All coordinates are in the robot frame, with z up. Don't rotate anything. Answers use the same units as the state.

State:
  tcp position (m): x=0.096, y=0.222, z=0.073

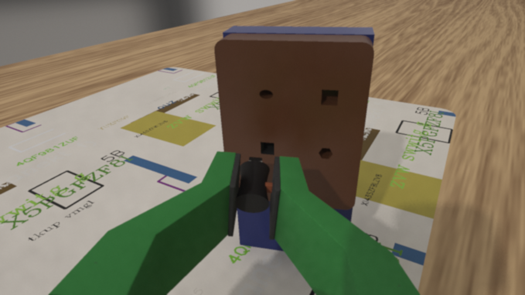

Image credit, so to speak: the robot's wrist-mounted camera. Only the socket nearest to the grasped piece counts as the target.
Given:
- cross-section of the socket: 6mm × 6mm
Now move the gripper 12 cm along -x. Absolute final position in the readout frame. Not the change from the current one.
x=-0.024, y=0.222, z=0.073
